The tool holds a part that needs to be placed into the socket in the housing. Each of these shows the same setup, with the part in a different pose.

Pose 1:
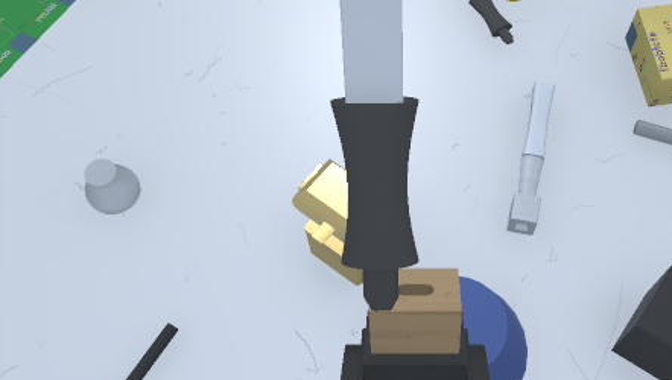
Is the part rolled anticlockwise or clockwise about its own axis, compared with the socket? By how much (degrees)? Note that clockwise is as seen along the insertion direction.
2 degrees anticlockwise
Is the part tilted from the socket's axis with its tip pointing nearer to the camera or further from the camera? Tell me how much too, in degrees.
10 degrees nearer
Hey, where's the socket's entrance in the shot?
(415, 289)
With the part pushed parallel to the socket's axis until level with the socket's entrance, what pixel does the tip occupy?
(382, 319)

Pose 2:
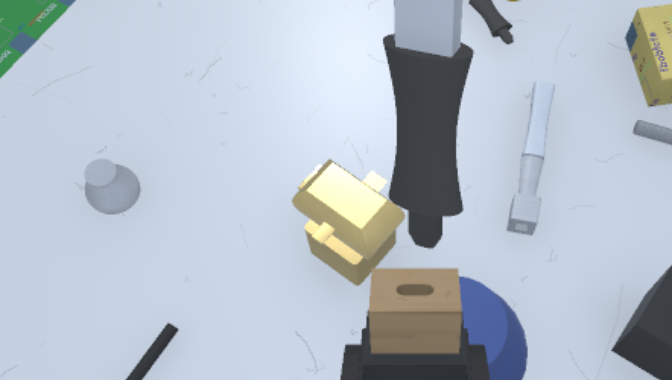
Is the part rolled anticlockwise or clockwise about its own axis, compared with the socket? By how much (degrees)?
23 degrees clockwise
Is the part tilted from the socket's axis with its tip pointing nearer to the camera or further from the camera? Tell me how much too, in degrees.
7 degrees further
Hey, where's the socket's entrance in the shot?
(415, 289)
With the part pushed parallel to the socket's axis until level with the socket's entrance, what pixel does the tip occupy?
(424, 291)

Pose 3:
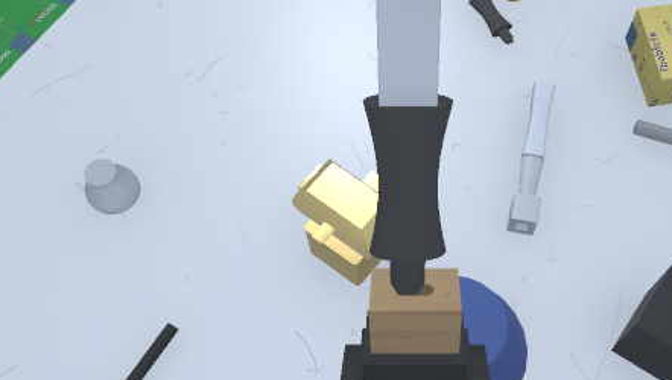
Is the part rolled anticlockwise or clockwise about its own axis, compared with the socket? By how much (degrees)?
1 degree anticlockwise
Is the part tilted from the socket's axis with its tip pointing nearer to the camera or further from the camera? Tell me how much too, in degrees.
0 degrees
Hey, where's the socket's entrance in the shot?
(415, 289)
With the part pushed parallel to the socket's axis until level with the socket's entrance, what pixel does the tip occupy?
(407, 304)

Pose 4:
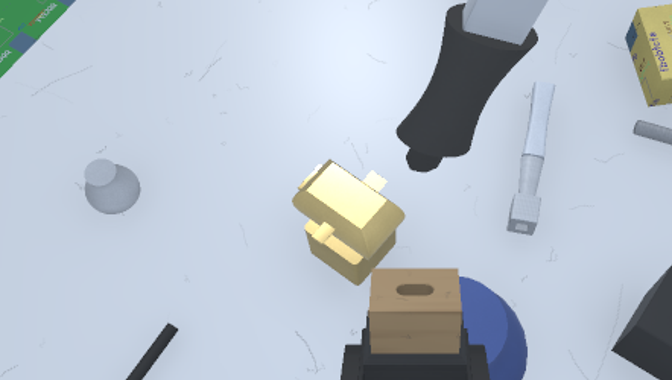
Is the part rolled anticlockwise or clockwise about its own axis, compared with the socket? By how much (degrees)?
2 degrees anticlockwise
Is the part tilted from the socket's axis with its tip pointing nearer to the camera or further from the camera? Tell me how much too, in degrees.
30 degrees further
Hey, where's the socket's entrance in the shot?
(415, 289)
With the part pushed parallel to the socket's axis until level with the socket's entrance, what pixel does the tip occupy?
(417, 255)
